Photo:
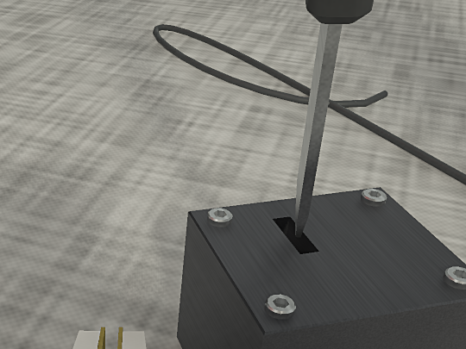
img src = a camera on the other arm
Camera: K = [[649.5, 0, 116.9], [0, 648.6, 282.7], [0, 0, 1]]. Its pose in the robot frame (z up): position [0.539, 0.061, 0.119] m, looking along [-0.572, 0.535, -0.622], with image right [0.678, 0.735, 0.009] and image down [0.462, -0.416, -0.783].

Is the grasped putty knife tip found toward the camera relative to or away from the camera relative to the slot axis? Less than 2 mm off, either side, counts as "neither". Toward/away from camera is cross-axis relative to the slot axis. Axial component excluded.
neither
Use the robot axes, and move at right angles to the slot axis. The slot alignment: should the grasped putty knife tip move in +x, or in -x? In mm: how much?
-x, 0.4 mm
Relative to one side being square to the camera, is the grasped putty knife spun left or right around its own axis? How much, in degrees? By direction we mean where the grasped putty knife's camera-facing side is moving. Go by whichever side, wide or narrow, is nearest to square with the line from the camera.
Right, 7°
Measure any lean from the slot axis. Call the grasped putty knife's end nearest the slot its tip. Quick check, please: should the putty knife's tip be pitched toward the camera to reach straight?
Yes
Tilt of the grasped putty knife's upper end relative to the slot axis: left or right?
Left
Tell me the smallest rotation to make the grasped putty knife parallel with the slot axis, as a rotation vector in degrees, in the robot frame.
[-9, -2, 0]
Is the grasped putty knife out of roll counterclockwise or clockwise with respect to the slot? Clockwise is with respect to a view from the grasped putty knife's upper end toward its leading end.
Clockwise
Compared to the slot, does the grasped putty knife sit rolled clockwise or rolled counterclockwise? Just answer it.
Clockwise
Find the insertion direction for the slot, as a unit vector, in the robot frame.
[0.00, 0.00, -1.00]
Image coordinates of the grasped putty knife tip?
(297, 226)
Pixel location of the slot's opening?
(294, 234)
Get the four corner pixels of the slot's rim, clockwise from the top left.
(272, 218), (290, 216), (319, 251), (300, 254)
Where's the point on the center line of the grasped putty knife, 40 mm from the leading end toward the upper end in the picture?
(326, 50)
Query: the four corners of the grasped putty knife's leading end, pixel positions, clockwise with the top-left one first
(295, 216), (300, 216), (300, 237), (295, 237)
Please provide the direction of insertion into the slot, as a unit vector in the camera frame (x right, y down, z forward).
[-0.01, 0.78, 0.62]
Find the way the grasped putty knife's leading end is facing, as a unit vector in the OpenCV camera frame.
[0.08, 0.69, 0.72]
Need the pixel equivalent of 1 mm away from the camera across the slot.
2.5
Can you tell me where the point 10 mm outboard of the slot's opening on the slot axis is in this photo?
(303, 194)
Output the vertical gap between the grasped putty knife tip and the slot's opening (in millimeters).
2.3 mm
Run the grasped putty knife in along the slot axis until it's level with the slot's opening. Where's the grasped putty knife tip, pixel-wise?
(295, 235)
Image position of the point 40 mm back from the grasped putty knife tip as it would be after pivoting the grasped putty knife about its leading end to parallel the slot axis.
(339, 36)
